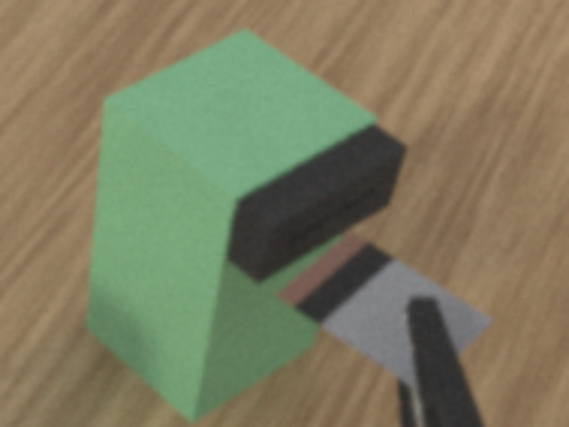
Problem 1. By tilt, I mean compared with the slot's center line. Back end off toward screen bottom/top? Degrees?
Toward screen top, 4°
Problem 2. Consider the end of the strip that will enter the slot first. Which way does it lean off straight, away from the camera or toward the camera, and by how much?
Toward the camera, 7°
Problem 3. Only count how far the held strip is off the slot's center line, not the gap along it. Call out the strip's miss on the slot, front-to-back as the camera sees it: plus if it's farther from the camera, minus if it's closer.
-15.0 mm
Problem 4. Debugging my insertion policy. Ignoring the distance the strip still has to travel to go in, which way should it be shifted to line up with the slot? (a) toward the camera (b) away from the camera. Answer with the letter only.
b
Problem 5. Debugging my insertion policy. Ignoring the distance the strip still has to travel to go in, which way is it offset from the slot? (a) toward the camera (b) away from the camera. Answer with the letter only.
a
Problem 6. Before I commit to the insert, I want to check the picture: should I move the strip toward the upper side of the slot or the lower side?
Move it toward the upper side in the picture.
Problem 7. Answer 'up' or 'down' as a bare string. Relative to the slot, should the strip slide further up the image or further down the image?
up
